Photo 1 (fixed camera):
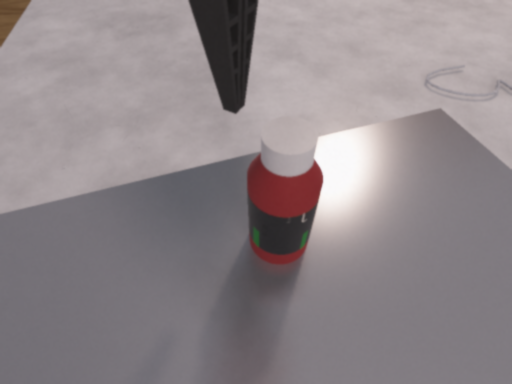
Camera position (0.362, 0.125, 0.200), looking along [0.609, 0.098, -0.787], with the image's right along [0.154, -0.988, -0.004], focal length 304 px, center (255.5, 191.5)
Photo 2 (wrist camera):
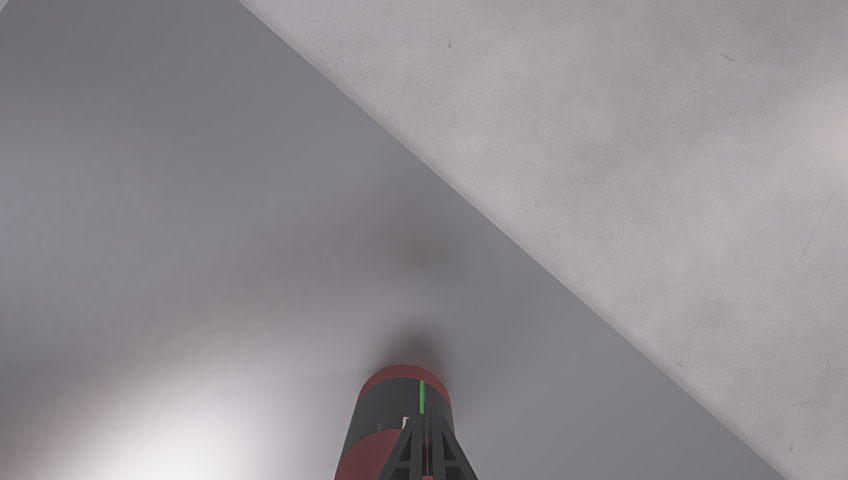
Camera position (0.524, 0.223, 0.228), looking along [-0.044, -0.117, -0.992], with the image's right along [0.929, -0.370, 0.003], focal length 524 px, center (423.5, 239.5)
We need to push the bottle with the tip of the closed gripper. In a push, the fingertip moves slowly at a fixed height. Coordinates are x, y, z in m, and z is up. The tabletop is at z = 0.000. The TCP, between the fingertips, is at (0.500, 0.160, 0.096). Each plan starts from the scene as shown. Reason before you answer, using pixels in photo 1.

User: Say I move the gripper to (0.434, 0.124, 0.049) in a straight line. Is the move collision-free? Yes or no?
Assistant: Path of the gripper's tip: (234, 107) to (280, 261)
Height above the table: 0.096 m to 0.049 m
After 0.030 m, a finger hits the bottle at (259, 155).
Answer: No

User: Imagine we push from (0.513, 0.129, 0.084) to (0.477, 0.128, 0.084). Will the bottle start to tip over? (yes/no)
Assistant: Center of mass: (282, 202)
Path: (290, 115) to (285, 157)
The push is 0.084 m up, and the edge of the base is 0.022 m past the center of mass.
Tipping takes table friction over about 0.3, and most tables have more.
Answer: yes
